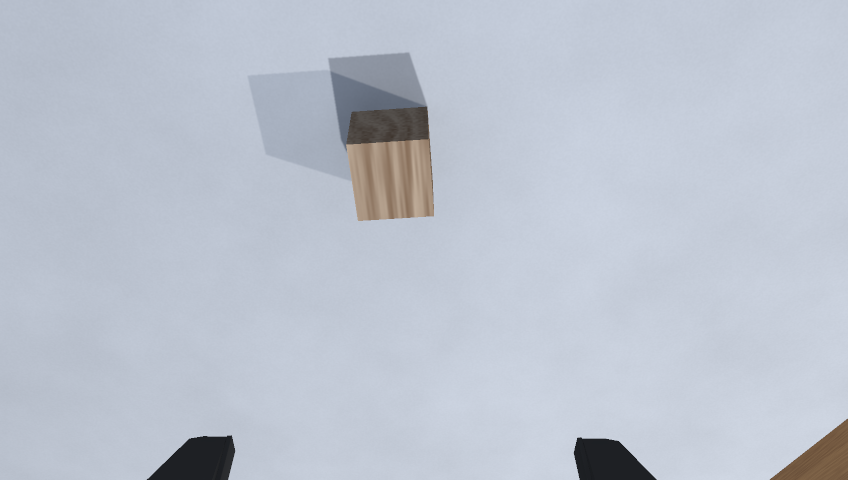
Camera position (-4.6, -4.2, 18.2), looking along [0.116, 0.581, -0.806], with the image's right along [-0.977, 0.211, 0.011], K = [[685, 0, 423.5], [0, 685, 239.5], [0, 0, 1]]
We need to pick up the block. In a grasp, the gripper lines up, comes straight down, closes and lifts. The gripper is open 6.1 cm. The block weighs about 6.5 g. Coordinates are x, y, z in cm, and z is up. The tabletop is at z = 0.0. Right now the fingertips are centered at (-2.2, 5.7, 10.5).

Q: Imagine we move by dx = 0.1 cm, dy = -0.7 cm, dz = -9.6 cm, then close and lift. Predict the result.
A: It's held firmly, and lifts cleanly.

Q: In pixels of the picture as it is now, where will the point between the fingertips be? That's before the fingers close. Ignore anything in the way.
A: (399, 148)

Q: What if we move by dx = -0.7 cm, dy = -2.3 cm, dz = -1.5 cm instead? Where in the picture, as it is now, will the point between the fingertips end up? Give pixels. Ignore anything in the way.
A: (417, 285)

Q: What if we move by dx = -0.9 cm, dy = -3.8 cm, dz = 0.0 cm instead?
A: (404, 273)
